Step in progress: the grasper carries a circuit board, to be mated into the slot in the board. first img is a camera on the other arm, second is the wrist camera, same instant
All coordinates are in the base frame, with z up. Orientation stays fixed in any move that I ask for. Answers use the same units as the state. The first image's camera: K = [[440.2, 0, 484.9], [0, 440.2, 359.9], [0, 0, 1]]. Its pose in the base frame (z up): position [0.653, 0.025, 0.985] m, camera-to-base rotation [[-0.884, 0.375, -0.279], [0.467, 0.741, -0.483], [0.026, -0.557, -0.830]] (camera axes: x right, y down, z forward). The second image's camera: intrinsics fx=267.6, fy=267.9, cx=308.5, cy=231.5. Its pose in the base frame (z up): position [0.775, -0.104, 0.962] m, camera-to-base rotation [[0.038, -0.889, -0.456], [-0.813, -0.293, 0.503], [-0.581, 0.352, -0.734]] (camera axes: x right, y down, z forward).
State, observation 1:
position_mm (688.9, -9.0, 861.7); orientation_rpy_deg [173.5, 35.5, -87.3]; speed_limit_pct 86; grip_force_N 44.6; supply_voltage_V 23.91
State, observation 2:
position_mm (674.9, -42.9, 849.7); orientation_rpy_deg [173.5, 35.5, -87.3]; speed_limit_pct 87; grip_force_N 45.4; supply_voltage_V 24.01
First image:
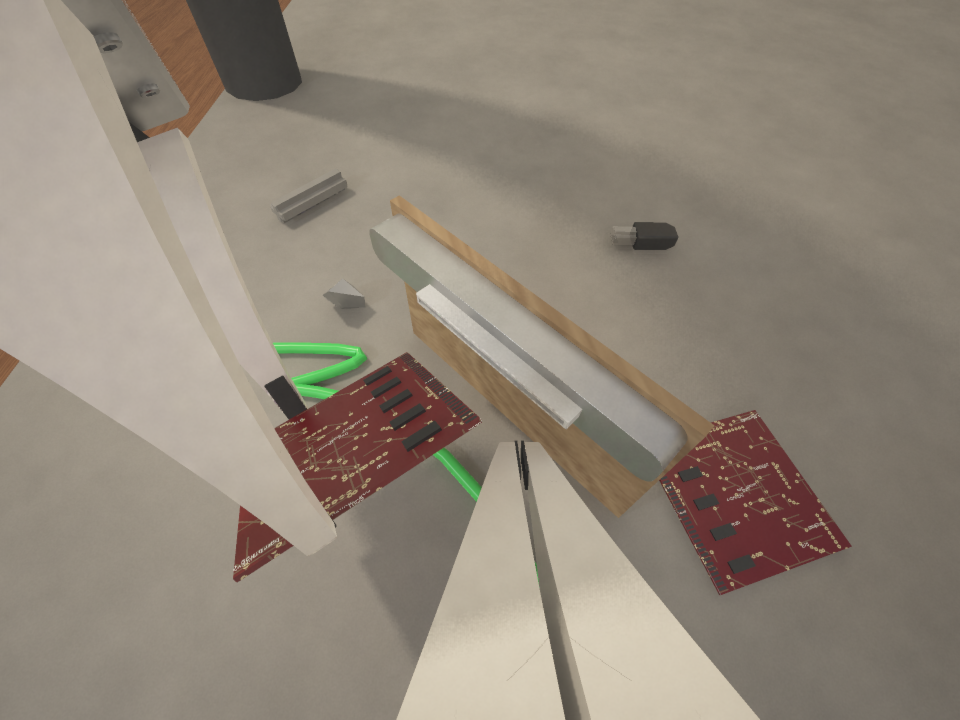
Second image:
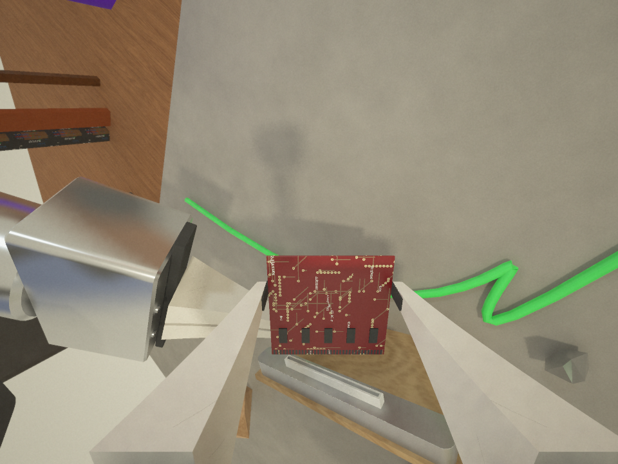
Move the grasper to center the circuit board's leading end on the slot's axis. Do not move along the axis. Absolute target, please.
(673.7, -38.9, 849.4)
